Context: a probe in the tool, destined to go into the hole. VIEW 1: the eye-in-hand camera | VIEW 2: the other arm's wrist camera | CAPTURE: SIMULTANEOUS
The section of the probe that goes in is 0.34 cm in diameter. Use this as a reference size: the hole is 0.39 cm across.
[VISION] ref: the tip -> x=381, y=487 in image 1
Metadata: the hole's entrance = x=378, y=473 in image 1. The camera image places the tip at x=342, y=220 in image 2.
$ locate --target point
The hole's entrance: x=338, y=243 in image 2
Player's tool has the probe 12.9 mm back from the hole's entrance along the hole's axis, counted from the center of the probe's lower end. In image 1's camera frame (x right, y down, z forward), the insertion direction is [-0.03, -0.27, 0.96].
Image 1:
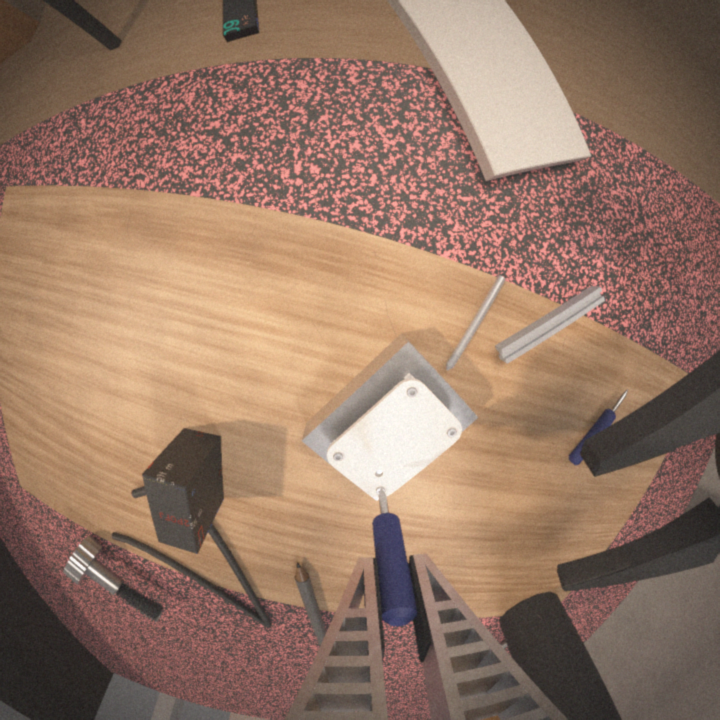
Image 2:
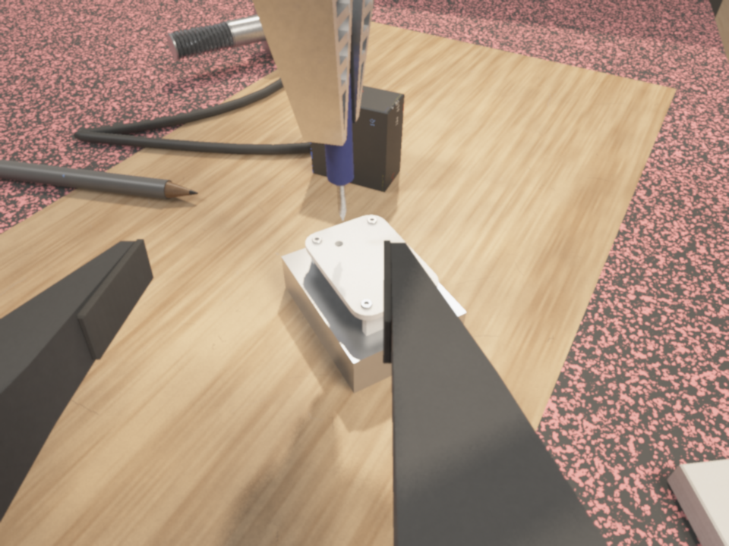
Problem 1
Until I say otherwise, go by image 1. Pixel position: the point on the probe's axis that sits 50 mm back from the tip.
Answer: x=395, y=587
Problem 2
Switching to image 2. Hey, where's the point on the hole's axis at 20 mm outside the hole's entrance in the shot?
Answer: x=337, y=205
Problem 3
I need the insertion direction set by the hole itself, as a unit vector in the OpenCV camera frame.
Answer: [0.00, 0.72, 0.70]
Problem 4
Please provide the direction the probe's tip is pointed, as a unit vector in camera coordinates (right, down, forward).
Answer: [0.02, 0.72, 0.69]
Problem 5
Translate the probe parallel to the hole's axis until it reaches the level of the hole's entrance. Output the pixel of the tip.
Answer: x=343, y=244
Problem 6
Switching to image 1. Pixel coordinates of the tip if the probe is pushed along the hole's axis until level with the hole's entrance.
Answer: x=378, y=470
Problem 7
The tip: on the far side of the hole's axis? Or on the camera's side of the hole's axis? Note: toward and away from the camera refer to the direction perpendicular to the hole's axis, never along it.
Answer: Camera's side
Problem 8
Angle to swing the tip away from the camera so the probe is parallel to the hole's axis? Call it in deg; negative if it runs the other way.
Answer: 1
